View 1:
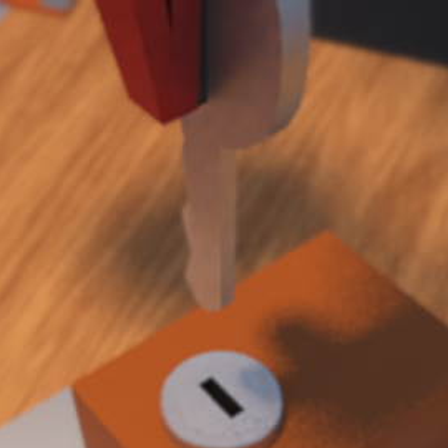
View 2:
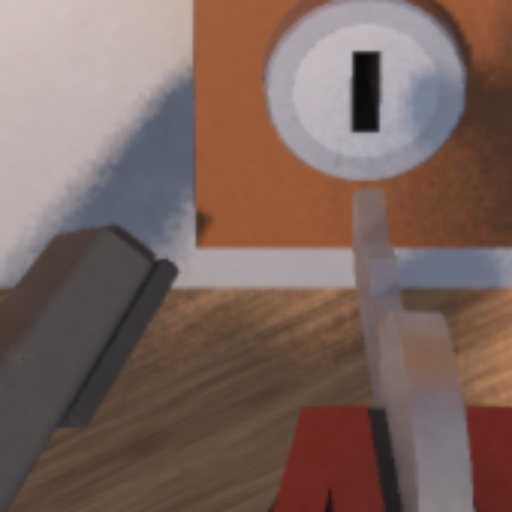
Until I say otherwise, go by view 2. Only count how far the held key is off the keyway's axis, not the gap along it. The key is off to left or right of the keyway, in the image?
Left
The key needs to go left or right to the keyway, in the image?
Right
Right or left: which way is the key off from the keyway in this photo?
It's off to the left.
